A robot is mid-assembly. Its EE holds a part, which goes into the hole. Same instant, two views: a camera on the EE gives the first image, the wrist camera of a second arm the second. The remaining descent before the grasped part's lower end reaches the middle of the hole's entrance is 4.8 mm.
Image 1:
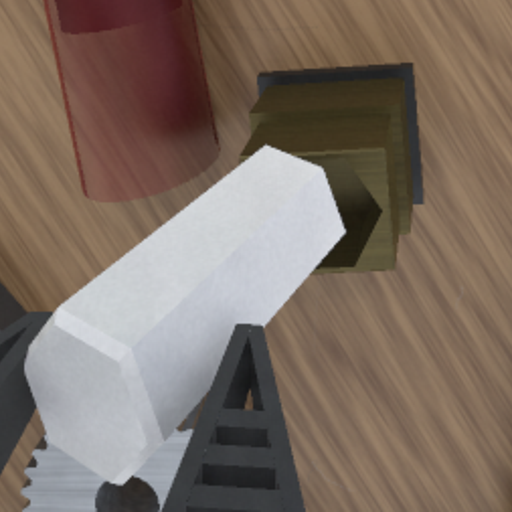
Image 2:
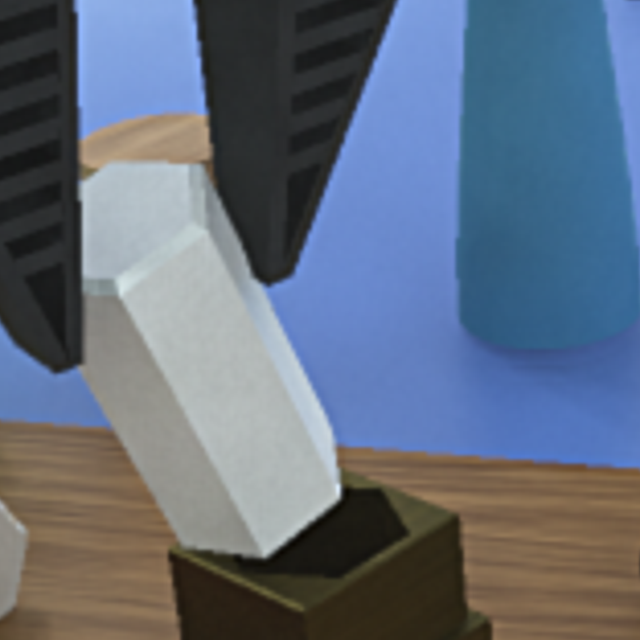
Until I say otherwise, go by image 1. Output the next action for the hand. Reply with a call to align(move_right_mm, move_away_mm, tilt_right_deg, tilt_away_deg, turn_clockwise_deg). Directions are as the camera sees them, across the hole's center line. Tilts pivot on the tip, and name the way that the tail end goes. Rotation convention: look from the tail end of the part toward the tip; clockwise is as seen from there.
align(5.0, 3.2, 19, -11, -14)
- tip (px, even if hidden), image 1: [291, 203]
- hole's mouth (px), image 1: [317, 214]
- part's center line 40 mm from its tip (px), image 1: [118, 369]
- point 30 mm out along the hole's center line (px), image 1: [281, 326]
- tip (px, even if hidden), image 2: [261, 494]
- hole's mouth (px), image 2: [313, 529]
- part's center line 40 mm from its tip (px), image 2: [134, 256]
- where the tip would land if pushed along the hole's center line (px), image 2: [266, 528]
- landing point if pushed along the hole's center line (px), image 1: [297, 189]

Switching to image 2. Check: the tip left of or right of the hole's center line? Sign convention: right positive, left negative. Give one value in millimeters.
-5.7

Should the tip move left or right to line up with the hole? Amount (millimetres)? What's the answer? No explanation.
right, 5.7 mm
